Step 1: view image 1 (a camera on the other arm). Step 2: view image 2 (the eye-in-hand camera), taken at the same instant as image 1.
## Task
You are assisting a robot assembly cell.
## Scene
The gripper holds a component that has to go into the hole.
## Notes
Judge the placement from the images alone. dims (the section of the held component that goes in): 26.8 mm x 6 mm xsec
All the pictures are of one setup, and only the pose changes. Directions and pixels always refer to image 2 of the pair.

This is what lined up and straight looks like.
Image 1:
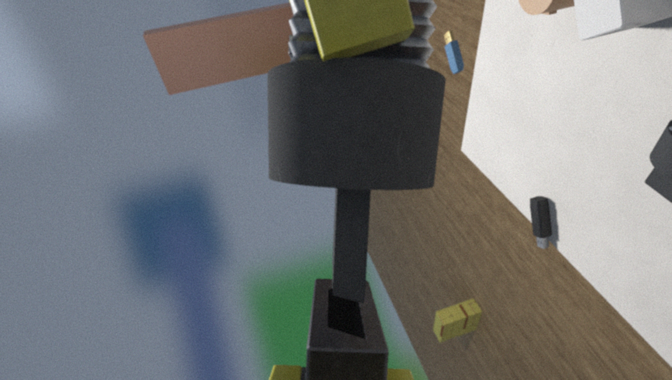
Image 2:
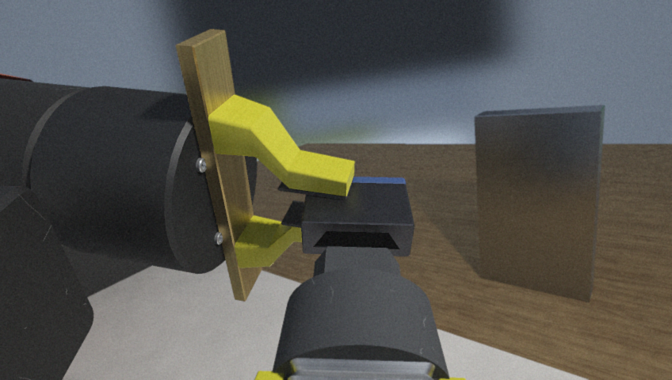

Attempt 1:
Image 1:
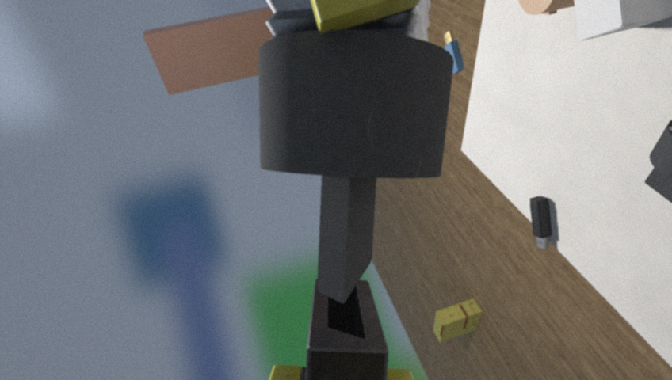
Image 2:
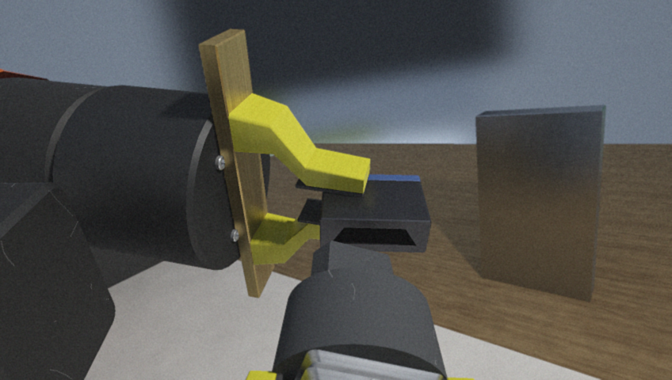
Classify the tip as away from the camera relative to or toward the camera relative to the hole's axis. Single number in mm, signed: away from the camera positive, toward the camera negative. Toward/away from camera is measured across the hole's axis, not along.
-0.8
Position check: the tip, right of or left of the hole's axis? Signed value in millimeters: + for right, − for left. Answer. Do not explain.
-5.8
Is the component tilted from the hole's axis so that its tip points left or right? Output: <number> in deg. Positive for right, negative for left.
0
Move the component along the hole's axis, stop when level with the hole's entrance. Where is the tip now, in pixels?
[356, 235]
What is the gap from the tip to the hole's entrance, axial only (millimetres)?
8.6 mm
